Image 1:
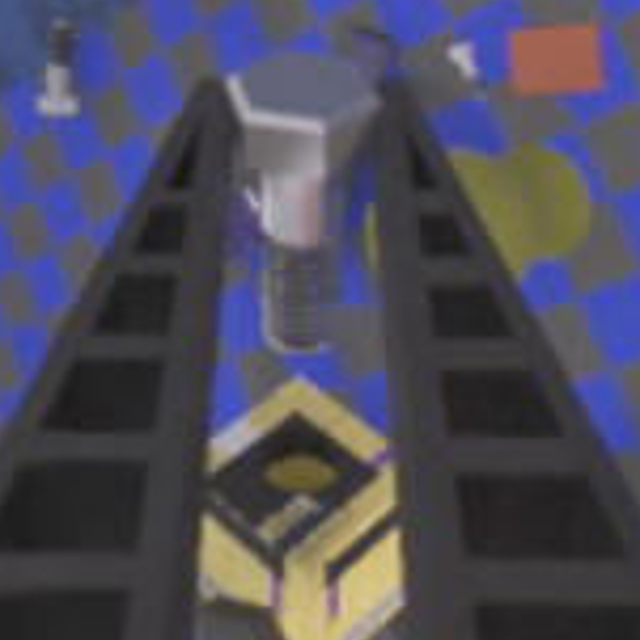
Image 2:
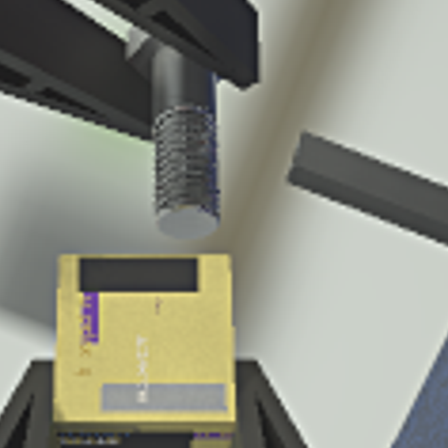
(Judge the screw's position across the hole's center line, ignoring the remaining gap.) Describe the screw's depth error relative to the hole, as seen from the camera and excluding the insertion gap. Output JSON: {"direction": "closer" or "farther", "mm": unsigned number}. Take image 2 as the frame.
{"direction": "farther", "mm": 7}
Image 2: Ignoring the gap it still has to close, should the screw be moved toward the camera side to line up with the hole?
Yes
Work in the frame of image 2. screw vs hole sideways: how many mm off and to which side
7 mm, right
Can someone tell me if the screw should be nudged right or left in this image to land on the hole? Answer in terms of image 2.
It should be nudged left.
